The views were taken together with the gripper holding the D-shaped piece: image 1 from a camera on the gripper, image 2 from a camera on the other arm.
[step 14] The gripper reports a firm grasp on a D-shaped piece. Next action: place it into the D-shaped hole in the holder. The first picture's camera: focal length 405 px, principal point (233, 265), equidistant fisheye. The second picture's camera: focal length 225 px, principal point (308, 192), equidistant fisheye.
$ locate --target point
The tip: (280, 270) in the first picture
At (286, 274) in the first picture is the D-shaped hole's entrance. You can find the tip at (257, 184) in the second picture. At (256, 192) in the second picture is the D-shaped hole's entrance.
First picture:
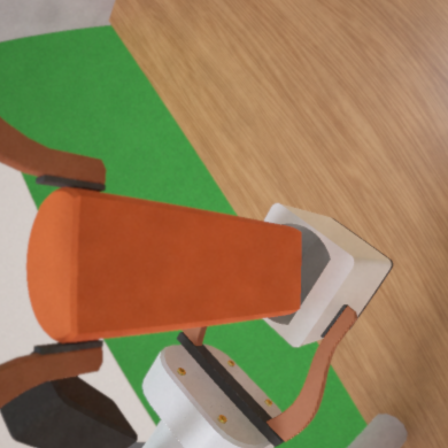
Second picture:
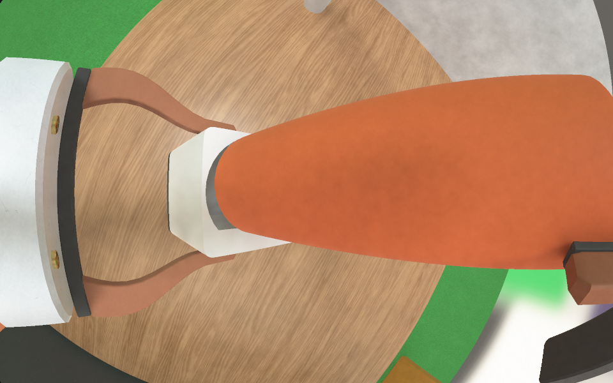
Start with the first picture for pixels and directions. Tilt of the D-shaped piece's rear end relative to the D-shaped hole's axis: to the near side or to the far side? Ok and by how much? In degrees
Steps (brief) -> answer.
Tip at (280, 270)
50 mm back along its center line: (202, 268)
If it were straight, that would be at (202, 269)
The difference has a component of 0.7 px to the far side
At about 2.12 px/mm, that's 0.7 / 2.12 = 0.3 mm
Its rear end leans asin(0.3 / 50) = 0° that way
=> 0 deg

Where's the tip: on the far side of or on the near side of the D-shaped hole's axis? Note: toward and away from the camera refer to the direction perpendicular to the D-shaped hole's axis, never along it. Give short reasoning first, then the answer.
The first picture: tip at (280, 270), D-shaped hole at (286, 274)
The second picture: tip at (257, 184), D-shaped hole at (256, 192)
Let g be the gap along the axis, d the offset away from the first picture's camera, and s the offset downward in the first picture
s ≈ -1.8 mm
In the first picture it looks 2.8 mm out along the axis: 0.52 g + 0.86 d + 0.01 s = 2.8
In the second picture it looks 0.5 mm out along the axis: 0.58 g - 0.47 d - 0.67 s = 0.5
Solving: g = 1.0 mm, d = 2.7 mm
=> Far side

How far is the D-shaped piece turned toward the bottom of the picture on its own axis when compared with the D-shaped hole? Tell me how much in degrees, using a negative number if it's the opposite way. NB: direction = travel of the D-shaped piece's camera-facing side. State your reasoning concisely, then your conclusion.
Across its tip, its midline runs from (279, 312) to (280, 228)
Matched to the D-shaped hole, that would run from (260, 303) to (301, 234)
So it's rolled about 34° toward the top of the picture
=> -34
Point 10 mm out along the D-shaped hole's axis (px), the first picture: (274, 274)
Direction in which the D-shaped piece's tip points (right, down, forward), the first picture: [0.63, 0.02, 0.78]
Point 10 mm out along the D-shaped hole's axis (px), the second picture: (271, 192)
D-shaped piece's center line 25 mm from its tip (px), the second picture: (302, 181)
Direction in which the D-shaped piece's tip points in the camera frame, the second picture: [-0.75, 0.01, 0.66]
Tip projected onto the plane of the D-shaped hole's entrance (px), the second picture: (256, 184)
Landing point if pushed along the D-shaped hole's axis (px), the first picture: (281, 270)
